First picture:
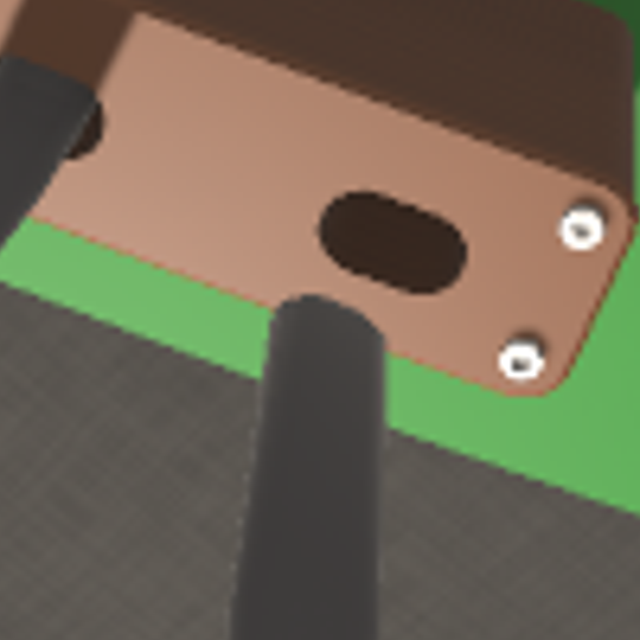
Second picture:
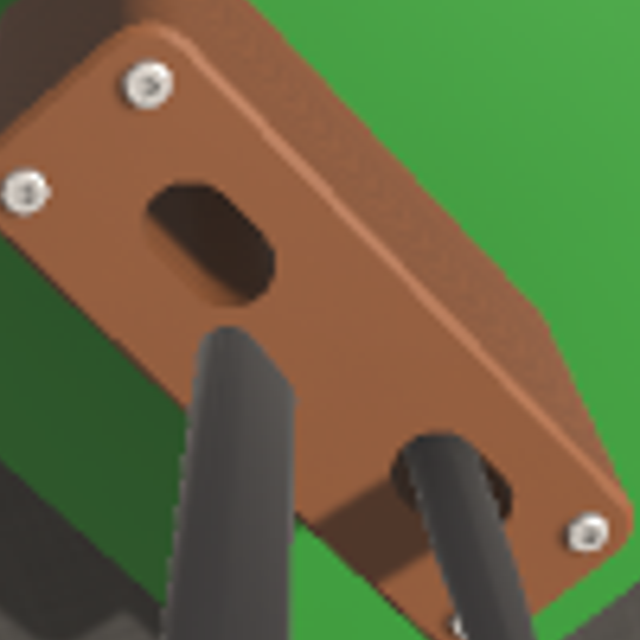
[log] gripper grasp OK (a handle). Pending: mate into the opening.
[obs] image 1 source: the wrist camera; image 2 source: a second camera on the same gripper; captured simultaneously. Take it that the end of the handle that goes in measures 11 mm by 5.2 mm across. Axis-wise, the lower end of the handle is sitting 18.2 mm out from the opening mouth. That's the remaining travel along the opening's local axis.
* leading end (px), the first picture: [330, 315]
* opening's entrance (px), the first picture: [392, 243]
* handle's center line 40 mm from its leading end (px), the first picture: [310, 555]
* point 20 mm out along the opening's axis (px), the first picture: [370, 341]
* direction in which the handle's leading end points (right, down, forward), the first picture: [0.01, -0.30, 0.95]
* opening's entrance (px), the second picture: [209, 245]
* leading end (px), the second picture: [248, 356]
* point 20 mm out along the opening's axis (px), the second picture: [220, 334]
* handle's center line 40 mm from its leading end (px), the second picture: [230, 595]
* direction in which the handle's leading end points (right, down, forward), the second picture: [0.00, -0.31, 0.95]
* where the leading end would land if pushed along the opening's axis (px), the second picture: [235, 274]
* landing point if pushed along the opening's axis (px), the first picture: [353, 227]

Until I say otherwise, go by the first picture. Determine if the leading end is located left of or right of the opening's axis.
left

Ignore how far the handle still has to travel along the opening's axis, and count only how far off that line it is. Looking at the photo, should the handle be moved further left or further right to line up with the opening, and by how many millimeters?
Further right, 4 mm

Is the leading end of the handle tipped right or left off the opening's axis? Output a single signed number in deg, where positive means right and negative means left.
-5

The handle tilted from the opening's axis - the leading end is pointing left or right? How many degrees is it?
left, 5 degrees

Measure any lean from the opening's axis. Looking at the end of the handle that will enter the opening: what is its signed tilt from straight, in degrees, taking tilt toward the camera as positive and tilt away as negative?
-3°

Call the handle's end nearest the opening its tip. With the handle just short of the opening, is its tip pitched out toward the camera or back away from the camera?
Back away from the camera

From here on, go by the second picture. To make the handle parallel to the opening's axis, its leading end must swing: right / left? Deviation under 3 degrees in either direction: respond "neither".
left
